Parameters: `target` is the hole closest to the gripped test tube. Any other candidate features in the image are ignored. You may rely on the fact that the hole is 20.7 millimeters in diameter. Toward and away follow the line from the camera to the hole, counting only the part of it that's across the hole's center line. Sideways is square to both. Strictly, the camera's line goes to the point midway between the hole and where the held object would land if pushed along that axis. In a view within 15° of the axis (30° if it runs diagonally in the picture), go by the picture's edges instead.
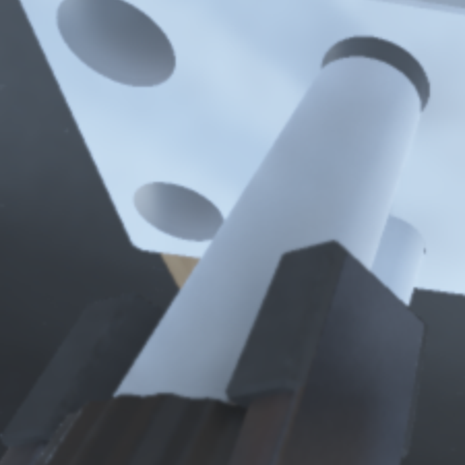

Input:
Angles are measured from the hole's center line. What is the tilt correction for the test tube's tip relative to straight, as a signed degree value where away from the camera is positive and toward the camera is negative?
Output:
-3°
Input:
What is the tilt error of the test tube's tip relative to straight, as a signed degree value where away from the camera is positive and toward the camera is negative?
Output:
+3°
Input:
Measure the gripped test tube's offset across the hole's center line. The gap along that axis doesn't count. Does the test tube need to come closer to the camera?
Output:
Yes.
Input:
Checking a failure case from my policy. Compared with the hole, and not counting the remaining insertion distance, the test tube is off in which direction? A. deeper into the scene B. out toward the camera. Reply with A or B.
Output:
A
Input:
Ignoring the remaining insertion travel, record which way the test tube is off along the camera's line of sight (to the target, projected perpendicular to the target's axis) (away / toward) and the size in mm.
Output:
Away, 2.4 mm
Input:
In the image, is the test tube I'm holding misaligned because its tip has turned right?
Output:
No
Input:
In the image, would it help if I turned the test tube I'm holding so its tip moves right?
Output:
Yes
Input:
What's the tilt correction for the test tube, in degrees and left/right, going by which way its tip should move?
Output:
2° right
